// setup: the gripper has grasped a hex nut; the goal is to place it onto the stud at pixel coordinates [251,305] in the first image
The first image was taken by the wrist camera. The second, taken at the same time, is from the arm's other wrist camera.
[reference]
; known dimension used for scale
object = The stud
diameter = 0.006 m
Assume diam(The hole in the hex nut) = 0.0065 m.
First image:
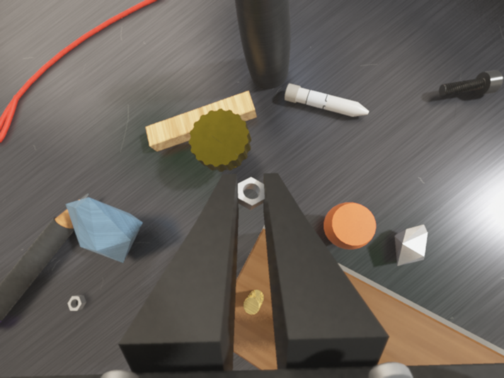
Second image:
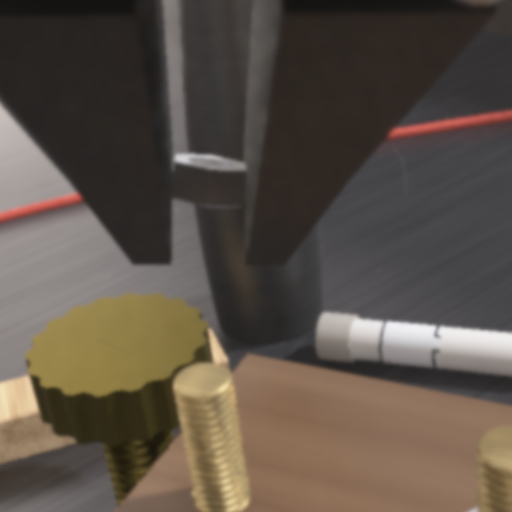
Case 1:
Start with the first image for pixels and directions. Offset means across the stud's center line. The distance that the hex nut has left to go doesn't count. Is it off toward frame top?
Yes
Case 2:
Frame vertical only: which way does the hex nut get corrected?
Toward the bottom
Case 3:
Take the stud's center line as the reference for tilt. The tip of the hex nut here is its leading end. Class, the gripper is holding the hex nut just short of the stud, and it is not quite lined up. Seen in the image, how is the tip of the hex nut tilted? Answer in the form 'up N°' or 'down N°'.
down 13°
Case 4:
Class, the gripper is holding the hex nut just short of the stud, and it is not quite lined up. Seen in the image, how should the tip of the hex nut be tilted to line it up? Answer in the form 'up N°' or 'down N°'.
up 13°
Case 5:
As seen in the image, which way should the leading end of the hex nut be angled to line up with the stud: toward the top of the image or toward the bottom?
top
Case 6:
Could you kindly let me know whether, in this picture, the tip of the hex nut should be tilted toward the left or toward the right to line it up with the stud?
The tip should be tilted toward the right.
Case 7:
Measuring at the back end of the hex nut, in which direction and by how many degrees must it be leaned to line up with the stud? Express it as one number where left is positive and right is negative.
+15°
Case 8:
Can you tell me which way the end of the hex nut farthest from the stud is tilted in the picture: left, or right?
Right
